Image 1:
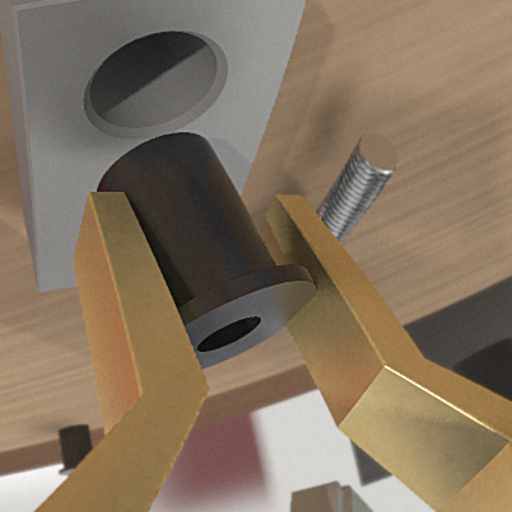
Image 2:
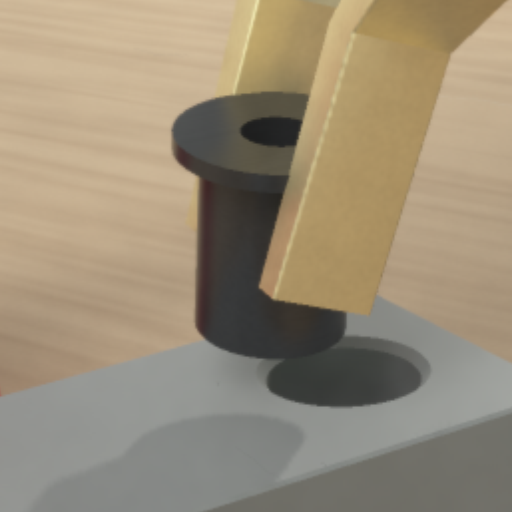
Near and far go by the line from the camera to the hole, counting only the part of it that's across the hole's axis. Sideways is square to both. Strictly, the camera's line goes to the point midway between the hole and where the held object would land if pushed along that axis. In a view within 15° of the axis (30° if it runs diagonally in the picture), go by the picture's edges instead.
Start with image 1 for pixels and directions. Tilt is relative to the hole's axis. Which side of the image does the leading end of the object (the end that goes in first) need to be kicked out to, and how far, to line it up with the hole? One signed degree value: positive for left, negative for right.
-7°

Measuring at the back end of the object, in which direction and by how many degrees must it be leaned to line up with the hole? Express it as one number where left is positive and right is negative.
+7°

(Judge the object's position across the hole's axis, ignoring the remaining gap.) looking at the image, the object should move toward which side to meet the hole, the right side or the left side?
the right side

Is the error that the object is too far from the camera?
Yes
